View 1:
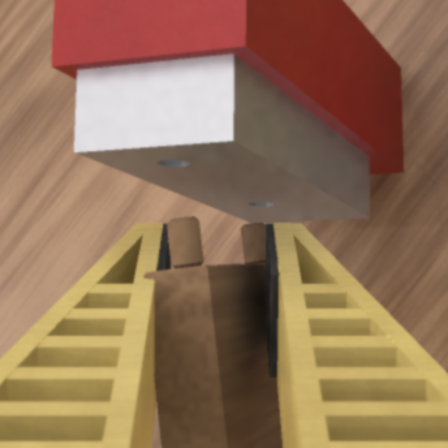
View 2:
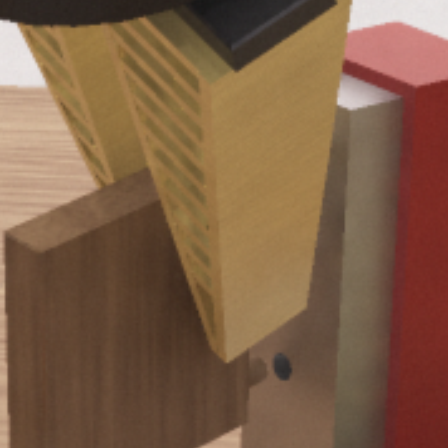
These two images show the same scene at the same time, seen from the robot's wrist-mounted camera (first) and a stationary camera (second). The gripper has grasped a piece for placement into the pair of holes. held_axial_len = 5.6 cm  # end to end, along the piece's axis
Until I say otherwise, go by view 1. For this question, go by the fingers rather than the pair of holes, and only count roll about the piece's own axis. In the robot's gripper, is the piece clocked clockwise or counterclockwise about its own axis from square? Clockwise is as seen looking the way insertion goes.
Counterclockwise

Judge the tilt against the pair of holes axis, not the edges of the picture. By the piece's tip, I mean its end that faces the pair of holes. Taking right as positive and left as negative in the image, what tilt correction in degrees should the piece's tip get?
7.1°

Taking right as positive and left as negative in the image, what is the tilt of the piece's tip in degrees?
-7.1°

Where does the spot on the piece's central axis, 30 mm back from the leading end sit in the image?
(242, 405)

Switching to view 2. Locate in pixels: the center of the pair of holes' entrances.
(287, 261)

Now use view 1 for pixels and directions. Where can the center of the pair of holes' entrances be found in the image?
(222, 185)

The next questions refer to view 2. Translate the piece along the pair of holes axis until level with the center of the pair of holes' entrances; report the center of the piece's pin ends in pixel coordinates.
(287, 260)

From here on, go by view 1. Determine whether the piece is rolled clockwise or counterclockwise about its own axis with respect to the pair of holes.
Clockwise

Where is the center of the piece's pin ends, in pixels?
(221, 221)

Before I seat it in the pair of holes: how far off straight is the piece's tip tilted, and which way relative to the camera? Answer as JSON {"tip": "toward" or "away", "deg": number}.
{"tip": "toward", "deg": 5.0}

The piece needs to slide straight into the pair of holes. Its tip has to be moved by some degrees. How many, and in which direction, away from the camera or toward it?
5.0 degrees, away from the camera.

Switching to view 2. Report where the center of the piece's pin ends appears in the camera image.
(261, 267)

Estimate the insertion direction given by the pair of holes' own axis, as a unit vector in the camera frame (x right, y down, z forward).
[0.80, -0.14, 0.59]

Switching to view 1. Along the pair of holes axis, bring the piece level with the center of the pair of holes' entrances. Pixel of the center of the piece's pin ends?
(221, 185)

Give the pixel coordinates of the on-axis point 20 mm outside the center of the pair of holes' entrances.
(221, 306)
